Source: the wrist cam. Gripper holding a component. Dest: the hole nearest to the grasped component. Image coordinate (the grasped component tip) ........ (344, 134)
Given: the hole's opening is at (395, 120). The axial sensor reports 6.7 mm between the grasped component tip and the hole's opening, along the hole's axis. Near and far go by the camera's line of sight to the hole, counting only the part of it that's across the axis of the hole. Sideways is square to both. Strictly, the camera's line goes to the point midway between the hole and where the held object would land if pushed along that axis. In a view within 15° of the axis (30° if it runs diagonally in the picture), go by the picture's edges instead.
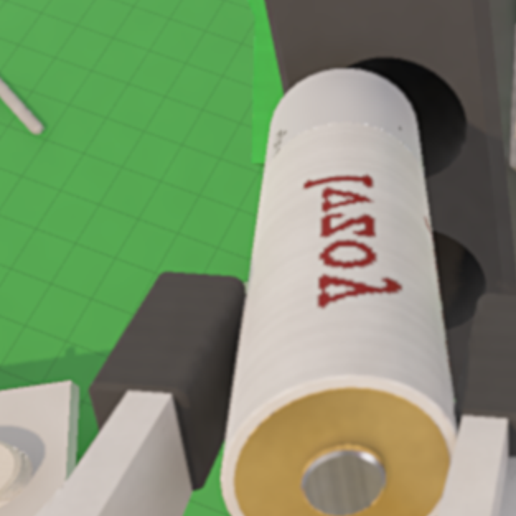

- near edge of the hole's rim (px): (422, 65)
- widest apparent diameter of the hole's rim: 148 px
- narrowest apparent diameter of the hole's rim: 119 px
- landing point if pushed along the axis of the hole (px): (357, 109)
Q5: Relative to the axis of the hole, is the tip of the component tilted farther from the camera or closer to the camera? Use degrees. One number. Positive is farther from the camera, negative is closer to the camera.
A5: 14
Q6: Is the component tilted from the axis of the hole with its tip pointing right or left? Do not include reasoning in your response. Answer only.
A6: left
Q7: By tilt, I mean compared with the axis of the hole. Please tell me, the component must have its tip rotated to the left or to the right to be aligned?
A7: To the right.
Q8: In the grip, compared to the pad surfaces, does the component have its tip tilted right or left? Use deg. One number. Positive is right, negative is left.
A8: -15
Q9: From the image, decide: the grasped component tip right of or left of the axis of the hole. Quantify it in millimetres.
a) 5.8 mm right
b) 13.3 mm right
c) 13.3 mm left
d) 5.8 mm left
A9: d
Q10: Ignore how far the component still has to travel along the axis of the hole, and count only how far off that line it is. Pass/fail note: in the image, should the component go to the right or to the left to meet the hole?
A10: To the right
